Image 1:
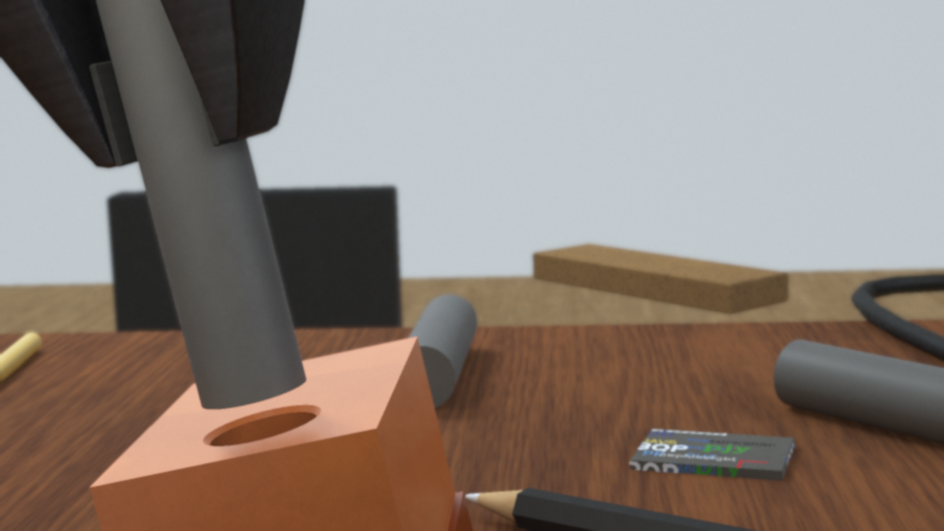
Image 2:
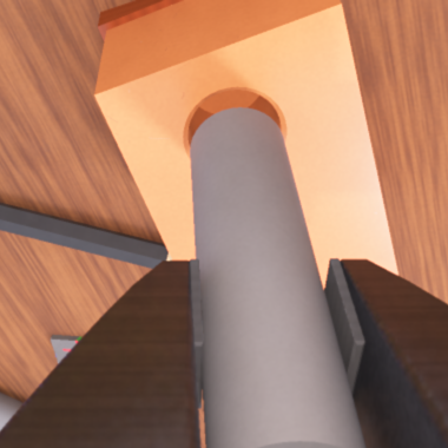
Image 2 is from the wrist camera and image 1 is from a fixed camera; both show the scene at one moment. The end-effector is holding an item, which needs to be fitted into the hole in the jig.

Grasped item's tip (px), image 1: (254, 392)
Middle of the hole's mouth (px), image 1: (262, 424)
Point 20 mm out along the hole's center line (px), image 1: (229, 299)
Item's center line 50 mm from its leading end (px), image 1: (172, 70)
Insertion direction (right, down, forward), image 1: [0.22, 0.96, 0.15]
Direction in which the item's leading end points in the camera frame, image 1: [0.22, 0.97, 0.14]
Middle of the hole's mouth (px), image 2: (234, 136)
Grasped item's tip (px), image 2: (237, 151)
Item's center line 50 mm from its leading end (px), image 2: (270, 364)
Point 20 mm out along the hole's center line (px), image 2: (244, 197)
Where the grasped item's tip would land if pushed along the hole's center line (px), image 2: (234, 136)
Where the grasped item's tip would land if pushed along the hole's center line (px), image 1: (262, 424)
